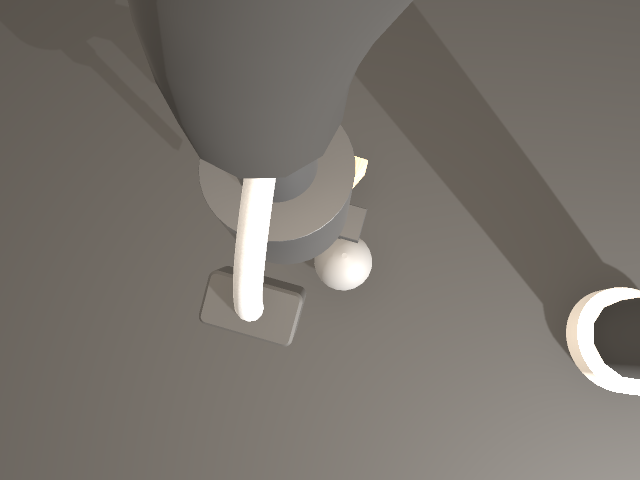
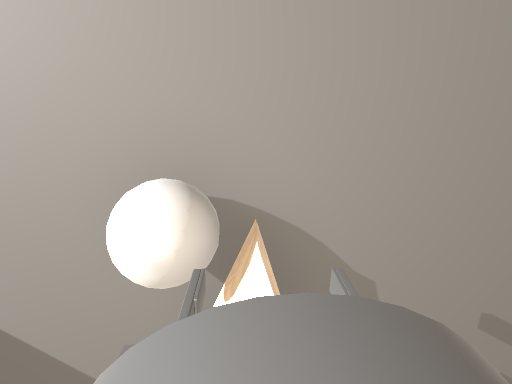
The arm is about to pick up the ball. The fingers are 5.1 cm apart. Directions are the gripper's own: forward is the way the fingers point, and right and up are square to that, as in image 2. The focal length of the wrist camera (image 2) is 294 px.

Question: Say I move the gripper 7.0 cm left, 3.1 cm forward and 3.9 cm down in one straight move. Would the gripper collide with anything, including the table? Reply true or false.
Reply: true

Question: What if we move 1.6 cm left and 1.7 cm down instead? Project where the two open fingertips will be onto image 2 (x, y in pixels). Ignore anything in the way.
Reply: (169, 315) and (290, 314)

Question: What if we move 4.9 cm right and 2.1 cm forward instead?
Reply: (314, 253) and (419, 253)

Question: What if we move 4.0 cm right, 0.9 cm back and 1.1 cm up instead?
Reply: (310, 268) and (445, 267)

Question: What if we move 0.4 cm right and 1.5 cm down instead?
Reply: (216, 310) and (336, 309)

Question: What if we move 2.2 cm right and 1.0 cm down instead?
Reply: (258, 299) and (379, 299)

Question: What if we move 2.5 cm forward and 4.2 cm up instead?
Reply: (209, 165) and (323, 166)
